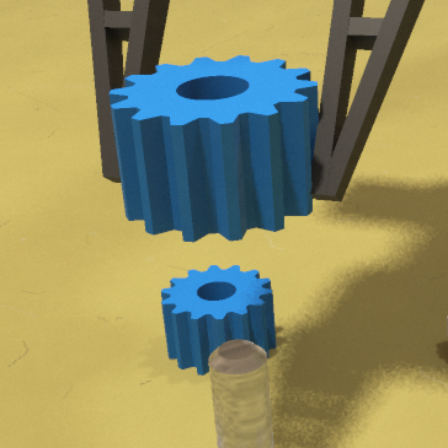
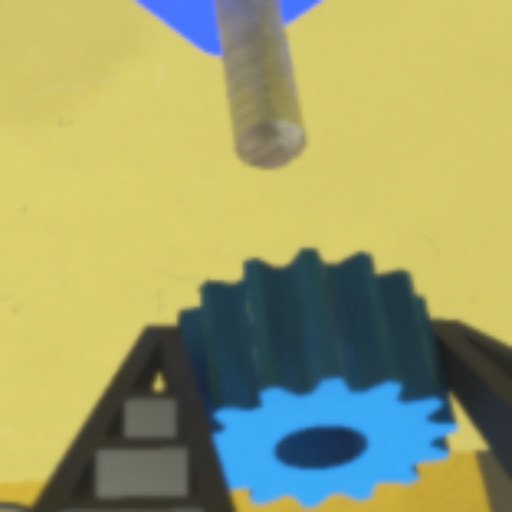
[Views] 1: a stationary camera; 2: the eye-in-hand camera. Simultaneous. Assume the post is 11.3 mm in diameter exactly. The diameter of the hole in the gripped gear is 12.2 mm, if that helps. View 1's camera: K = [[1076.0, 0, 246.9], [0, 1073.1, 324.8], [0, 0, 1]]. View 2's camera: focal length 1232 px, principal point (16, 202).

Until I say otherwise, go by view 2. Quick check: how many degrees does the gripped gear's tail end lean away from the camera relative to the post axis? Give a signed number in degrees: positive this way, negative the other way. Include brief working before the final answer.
If it were straight, the gripped gear would be seen about 57° from end-on
It's seen about 57° from end-on
Its tail end leans 57 - 57 = 0°
So: 0
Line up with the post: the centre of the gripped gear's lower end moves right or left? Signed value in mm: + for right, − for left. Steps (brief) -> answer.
Leading end at (298, 321), post at (272, 154)
Gap along the axis ≈ 31.6 mm
Pushed straight on, it lands at (271, 155)
Its miss has a component of 0.9 px left
Scale that way ≈ 6.51 px/mm
Offset = 0.9 / 6.51 = 0.1 mm
So: +0.1
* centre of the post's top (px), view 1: (237, 349)
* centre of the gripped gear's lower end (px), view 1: (222, 197)
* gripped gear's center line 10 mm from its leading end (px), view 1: (217, 143)
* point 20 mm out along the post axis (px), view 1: (228, 256)
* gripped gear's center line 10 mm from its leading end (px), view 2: (309, 382)
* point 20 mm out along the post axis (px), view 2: (288, 255)
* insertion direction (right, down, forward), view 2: [0.01, -0.77, 0.64]
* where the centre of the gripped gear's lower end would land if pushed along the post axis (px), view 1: (236, 350)
